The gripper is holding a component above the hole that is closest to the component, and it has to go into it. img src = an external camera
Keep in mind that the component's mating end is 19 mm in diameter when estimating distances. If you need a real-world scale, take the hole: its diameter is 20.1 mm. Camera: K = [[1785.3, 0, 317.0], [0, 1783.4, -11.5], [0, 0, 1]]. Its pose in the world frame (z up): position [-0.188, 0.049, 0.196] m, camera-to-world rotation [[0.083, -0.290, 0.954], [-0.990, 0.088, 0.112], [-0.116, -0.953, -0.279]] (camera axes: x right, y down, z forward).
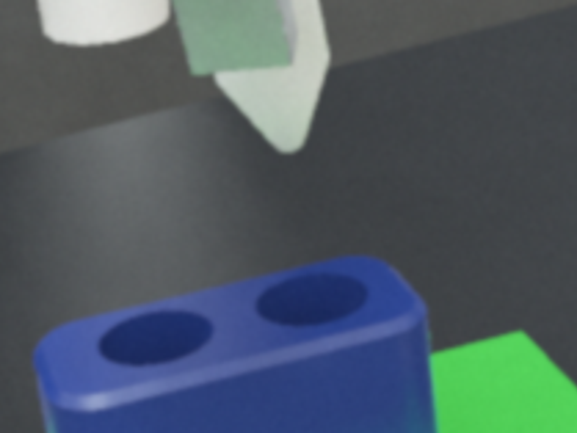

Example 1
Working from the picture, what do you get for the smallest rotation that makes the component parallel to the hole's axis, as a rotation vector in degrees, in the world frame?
[2, 18, 0]
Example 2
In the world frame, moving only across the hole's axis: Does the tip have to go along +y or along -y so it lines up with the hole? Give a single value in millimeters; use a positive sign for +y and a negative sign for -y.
-0.4
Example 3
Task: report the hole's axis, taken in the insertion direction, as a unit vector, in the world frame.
[0.00, 0.00, -1.00]
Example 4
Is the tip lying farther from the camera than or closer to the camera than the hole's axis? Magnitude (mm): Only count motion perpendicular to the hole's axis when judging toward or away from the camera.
Farther, 0.7 mm
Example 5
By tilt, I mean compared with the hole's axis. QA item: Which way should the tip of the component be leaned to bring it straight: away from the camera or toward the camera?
The tip should be leaned 18° toward the camera.
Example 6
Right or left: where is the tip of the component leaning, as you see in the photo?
right
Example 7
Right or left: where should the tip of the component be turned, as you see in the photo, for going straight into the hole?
left
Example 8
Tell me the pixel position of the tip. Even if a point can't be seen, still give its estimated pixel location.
(289, 142)
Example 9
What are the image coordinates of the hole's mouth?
(311, 299)
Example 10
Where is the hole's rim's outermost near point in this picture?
(314, 325)
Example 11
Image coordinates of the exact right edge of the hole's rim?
(368, 291)
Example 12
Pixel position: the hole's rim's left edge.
(254, 306)
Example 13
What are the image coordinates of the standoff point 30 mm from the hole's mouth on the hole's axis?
(290, 139)
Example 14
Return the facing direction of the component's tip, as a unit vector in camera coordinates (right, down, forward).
[0.16, 0.81, 0.56]
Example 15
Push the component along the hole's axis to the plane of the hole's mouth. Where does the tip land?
(309, 297)
